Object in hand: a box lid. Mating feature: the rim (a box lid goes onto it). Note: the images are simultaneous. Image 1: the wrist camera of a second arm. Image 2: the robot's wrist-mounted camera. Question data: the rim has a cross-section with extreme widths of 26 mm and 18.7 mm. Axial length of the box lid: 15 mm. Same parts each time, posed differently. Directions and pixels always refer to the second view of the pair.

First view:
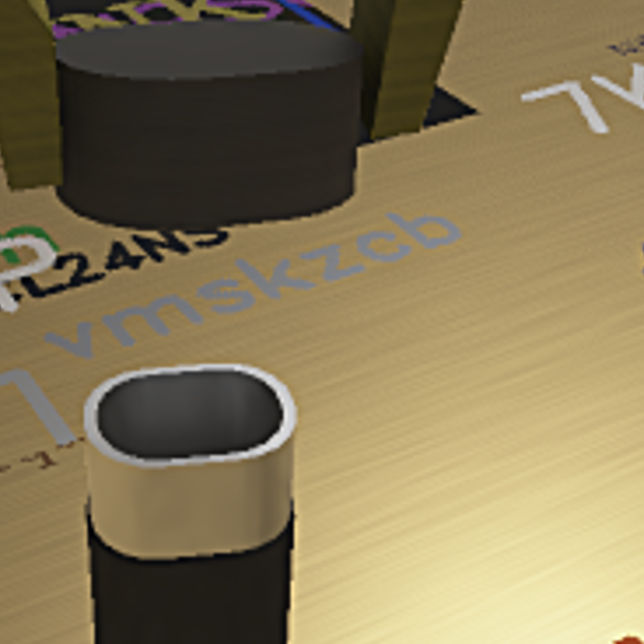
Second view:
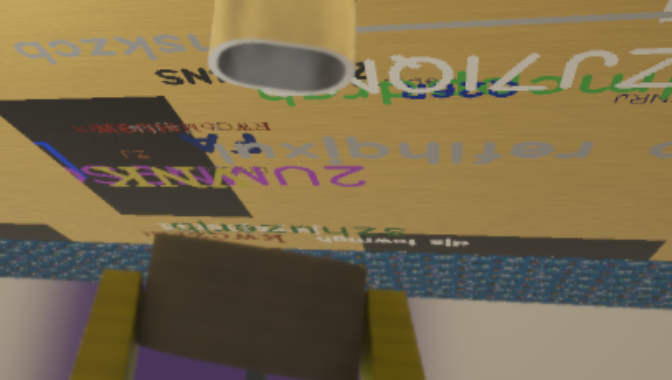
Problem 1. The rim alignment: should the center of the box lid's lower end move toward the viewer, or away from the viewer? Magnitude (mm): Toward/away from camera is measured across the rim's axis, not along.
1.5 mm away
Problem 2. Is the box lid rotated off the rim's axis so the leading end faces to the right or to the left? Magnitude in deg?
4.0 degrees right
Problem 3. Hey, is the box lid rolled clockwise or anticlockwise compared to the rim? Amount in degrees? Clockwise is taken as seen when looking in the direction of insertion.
12.5 degrees anticlockwise
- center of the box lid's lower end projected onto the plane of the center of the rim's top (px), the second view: (272, 63)

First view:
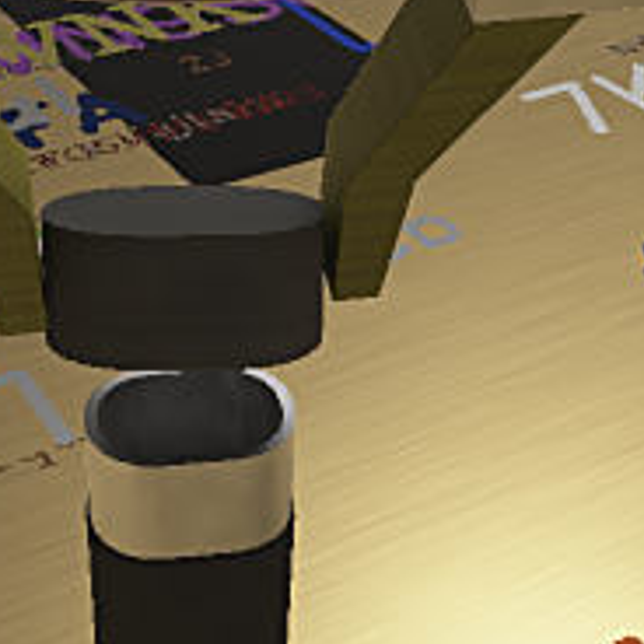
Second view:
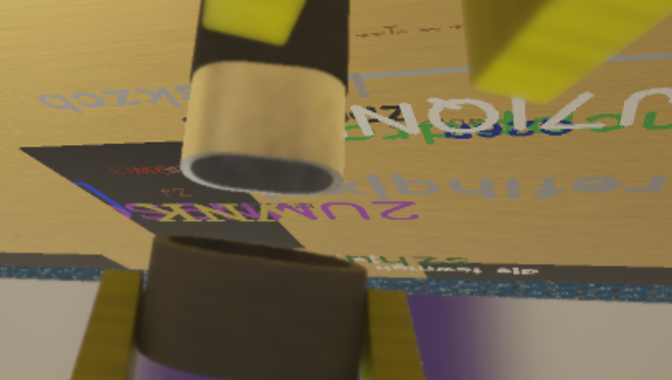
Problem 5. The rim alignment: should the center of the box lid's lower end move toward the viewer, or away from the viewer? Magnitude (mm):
0.0 mm
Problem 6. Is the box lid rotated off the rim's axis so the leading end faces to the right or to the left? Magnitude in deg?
2.8 degrees right
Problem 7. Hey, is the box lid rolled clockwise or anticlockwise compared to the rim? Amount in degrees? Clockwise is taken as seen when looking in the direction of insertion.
7.7 degrees clockwise
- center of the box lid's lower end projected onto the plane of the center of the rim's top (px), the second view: (264, 176)

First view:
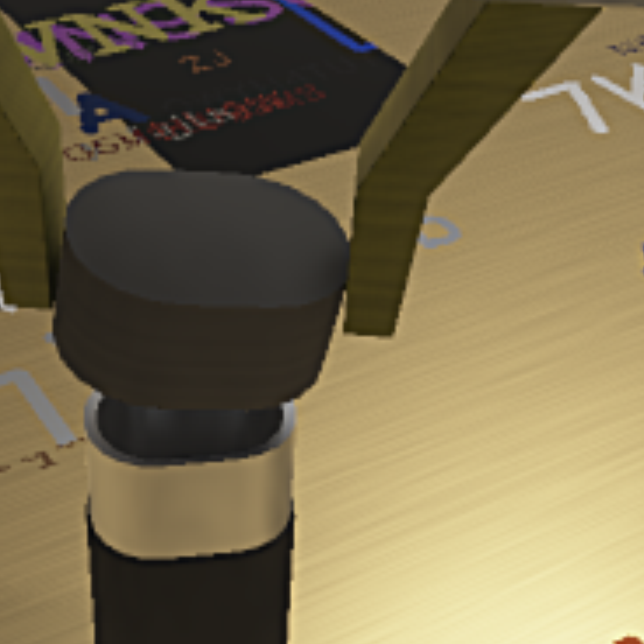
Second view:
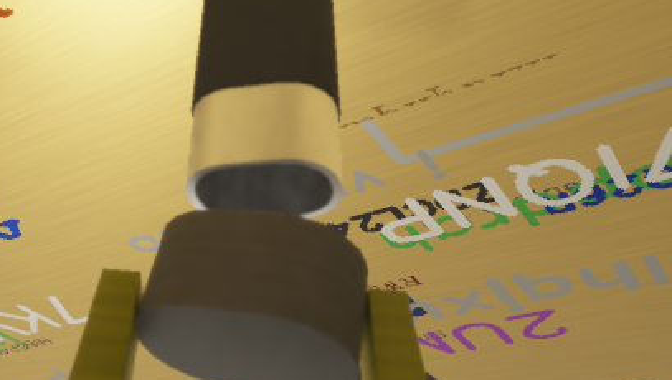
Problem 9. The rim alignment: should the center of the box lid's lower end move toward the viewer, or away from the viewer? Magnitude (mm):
0.9 mm toward
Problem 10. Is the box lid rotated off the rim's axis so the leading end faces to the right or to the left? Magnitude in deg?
9.6 degrees right
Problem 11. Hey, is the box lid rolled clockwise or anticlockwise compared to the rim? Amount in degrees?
1.3 degrees anticlockwise
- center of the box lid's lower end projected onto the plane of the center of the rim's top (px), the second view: (264, 195)

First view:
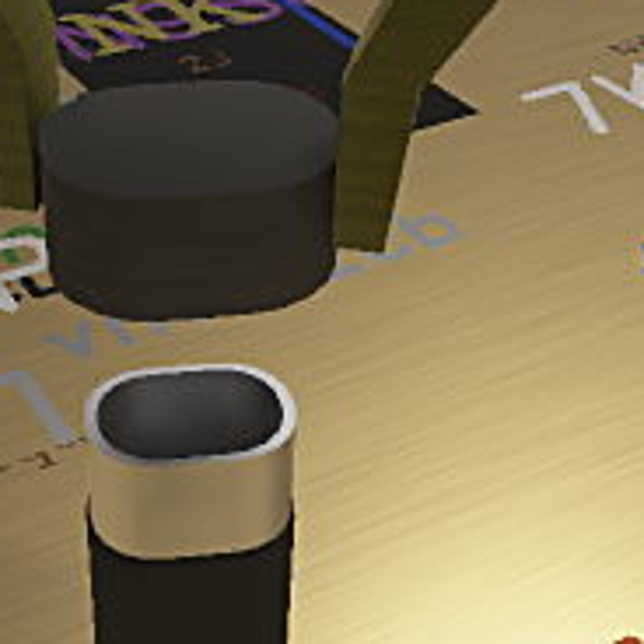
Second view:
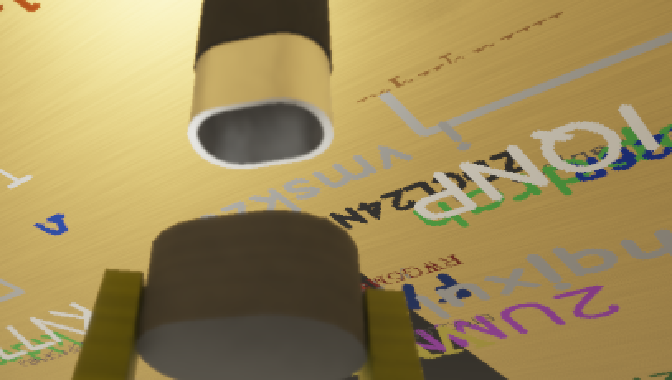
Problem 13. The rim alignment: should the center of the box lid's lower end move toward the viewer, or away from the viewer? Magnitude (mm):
0.2 mm toward
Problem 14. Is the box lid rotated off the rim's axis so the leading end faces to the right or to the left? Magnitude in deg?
0.1 degrees right
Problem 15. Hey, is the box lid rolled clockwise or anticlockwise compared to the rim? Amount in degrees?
0.0 degrees
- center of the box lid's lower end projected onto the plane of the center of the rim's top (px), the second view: (258, 135)
